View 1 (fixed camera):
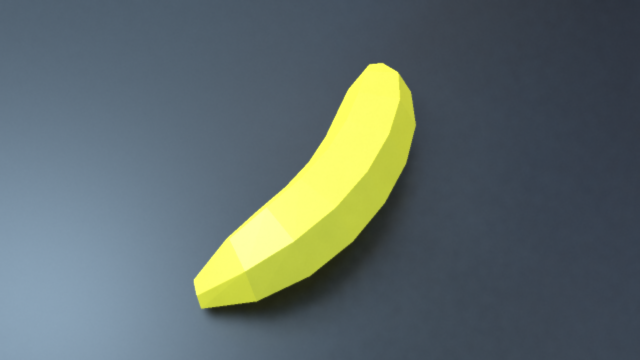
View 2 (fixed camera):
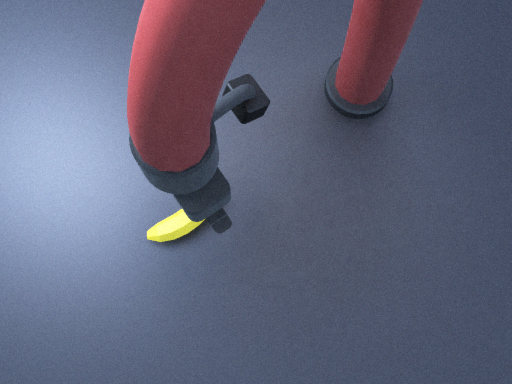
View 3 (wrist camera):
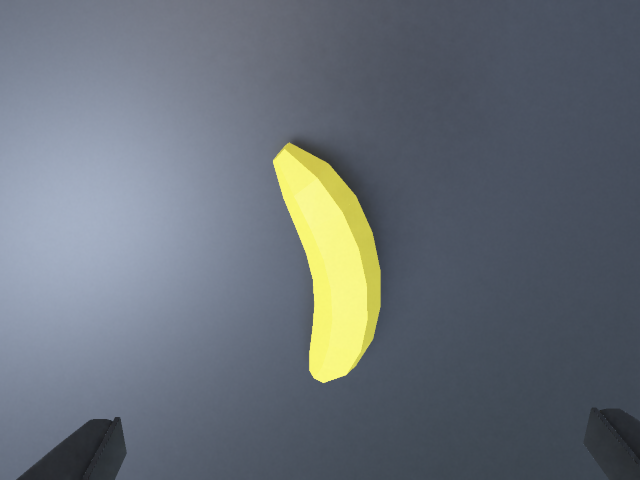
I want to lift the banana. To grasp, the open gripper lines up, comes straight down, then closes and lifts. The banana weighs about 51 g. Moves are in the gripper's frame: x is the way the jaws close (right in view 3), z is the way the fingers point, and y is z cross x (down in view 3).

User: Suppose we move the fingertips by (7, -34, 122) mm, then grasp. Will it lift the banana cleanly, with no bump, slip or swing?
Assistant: Yes.

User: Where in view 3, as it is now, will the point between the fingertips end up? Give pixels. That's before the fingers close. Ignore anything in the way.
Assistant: (347, 164)

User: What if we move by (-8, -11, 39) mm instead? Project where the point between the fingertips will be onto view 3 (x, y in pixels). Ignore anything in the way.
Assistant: (318, 303)

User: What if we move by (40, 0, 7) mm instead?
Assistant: (522, 404)

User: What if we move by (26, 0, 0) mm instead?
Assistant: (472, 427)

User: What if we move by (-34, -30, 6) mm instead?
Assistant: (194, 300)

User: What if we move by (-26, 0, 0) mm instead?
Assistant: (240, 432)

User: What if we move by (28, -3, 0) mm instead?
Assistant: (483, 416)

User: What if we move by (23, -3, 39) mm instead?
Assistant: (422, 327)
